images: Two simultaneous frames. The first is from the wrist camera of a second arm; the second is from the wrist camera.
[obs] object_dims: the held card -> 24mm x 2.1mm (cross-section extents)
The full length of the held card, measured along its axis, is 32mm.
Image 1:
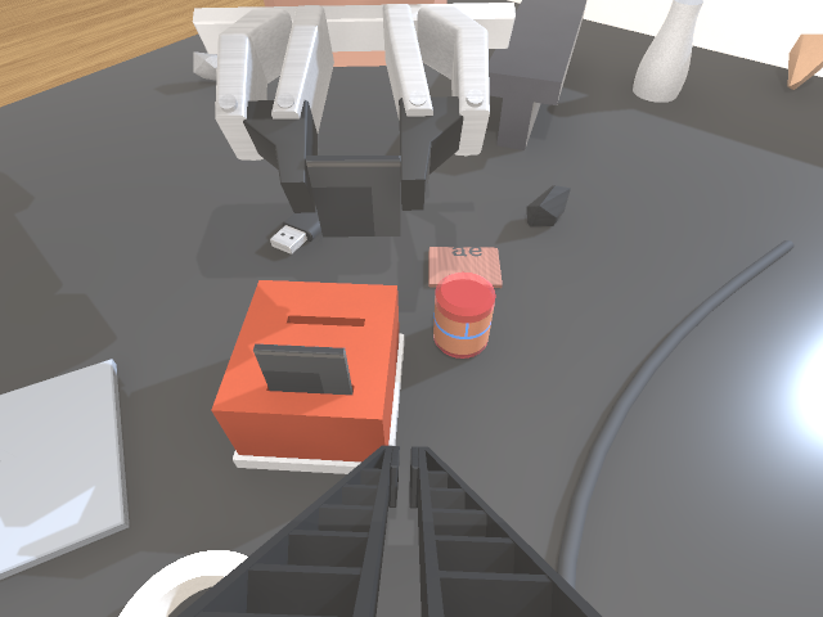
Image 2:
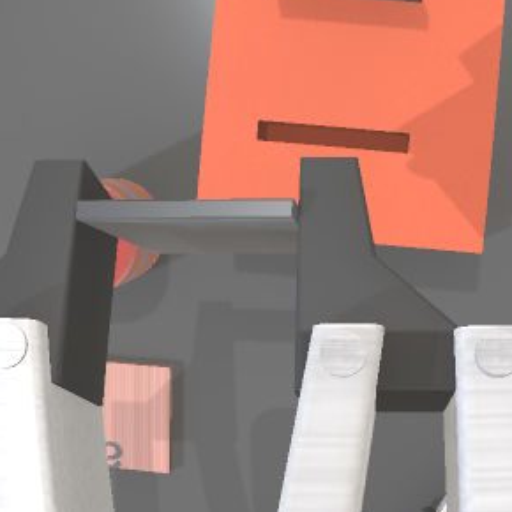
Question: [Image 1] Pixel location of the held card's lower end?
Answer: x=361, y=234

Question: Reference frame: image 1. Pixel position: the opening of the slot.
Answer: x=325, y=320

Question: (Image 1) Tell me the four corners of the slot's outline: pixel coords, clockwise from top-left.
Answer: x=288, y=315, x=365, y=318, x=363, y=326, x=286, y=323

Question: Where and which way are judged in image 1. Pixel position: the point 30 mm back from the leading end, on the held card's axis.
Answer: x=354, y=163

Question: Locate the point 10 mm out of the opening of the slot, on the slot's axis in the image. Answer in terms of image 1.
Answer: x=321, y=300

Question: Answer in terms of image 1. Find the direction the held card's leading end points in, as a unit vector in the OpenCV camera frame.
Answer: [-0.02, 0.48, 0.88]

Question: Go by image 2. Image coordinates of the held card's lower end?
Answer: x=235, y=246

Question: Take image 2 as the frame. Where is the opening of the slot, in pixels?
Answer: x=332, y=136

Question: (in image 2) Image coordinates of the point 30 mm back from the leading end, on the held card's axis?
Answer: x=185, y=211

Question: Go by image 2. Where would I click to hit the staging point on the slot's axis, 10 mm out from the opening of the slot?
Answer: x=329, y=134

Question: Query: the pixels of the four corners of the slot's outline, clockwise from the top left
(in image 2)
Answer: x=258, y=120, x=409, y=133, x=408, y=153, x=256, y=140

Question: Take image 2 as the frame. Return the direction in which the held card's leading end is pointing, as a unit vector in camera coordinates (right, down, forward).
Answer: [0.02, 0.15, 0.99]

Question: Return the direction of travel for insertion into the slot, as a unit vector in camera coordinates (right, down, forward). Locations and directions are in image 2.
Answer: [0.00, -0.07, 1.00]

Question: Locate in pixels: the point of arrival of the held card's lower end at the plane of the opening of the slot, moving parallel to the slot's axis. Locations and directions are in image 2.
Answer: x=256, y=234

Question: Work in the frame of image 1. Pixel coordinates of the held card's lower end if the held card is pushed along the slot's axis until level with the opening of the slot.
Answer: x=367, y=284

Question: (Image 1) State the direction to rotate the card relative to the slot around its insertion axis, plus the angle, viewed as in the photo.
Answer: clockwise, 5°

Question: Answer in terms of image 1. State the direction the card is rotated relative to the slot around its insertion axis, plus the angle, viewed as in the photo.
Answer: counterclockwise, 5°

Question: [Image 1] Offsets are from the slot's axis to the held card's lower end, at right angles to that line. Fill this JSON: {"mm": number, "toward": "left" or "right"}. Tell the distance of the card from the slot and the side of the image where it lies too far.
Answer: {"mm": 15.4, "toward": "right"}

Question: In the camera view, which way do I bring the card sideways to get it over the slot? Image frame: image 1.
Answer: To the left

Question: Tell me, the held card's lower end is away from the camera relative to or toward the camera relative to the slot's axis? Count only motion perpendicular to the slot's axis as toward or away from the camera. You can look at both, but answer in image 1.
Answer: Away

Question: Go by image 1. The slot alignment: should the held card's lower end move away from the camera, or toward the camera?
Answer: Toward

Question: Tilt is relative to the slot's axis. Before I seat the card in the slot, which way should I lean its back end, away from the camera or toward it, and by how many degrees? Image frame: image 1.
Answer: Away from the camera, by 12 degrees.

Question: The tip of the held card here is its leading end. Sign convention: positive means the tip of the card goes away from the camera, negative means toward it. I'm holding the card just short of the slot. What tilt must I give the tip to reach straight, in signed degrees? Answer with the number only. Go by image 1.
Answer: -12
